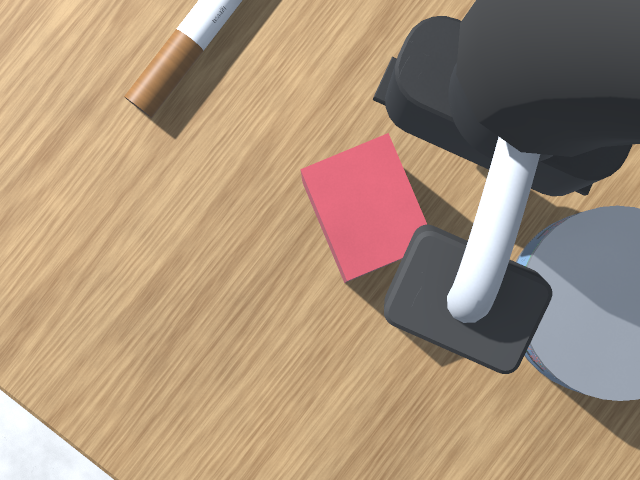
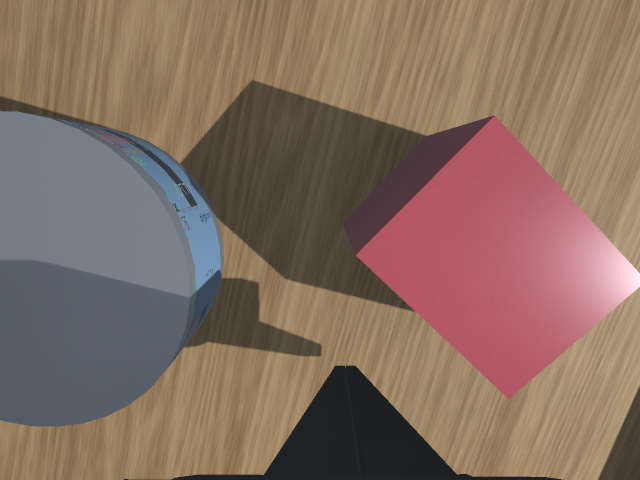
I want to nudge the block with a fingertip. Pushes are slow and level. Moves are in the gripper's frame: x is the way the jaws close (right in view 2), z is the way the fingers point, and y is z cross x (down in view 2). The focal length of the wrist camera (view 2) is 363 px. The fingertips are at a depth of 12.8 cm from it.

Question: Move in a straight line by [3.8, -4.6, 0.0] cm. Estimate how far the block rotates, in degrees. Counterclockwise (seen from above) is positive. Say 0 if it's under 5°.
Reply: 43

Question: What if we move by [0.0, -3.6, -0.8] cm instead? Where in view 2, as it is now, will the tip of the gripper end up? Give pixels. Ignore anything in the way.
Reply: [349, 279]

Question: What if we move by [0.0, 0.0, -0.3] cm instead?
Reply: [345, 375]

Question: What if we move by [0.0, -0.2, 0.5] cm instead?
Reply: [344, 358]
